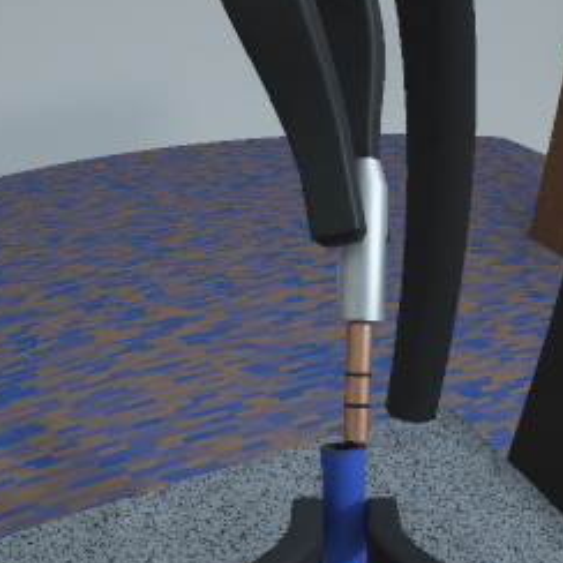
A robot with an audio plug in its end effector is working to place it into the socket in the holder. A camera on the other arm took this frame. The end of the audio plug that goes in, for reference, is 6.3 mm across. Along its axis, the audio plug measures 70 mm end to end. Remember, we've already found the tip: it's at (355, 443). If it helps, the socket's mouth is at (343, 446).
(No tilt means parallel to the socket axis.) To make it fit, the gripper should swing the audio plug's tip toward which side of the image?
Right

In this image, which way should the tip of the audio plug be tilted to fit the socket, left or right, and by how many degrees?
Right, 3 degrees

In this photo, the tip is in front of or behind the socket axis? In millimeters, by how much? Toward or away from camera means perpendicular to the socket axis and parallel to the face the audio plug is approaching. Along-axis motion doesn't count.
Hard to tell from this view: somewhere between 2.0 mm in front and 9.0 mm behind. A closer look or another angle would help.

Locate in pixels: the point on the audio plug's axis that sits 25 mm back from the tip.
(359, 341)

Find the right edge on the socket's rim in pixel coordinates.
(357, 446)

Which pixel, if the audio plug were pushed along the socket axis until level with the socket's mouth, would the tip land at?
(355, 444)
